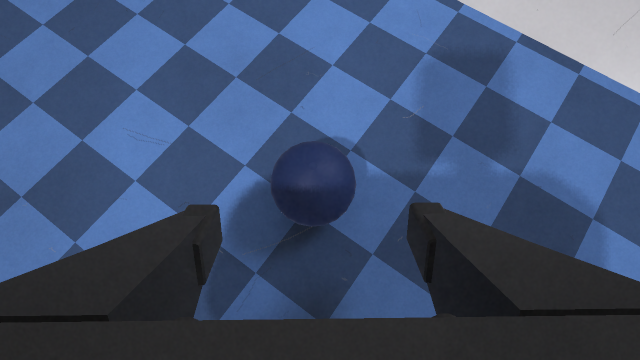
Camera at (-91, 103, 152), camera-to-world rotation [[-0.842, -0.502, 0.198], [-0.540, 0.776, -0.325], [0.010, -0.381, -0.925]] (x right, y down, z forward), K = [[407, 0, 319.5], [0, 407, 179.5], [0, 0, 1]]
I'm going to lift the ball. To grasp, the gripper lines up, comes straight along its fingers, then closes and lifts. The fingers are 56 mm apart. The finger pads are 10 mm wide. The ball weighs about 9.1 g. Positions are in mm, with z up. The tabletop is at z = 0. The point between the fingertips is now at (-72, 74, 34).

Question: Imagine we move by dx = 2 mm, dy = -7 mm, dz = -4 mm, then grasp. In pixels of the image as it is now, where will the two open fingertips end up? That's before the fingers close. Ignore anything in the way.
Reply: (233, 205) and (410, 204)

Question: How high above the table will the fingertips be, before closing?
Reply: 30 mm

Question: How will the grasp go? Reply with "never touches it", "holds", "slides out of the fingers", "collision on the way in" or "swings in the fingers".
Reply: never touches it
